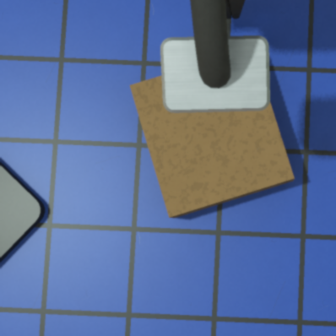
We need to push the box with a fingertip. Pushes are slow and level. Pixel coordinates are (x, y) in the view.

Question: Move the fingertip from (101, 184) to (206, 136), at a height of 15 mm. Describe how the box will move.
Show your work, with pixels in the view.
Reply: In the view, it goes mostly right.
The center of mass is at (213, 134).
The push's line passes through the center of mass.
Pushing right, through the center of mass, slides it with almost no turn.
Answer: It slides along with almost no turn.
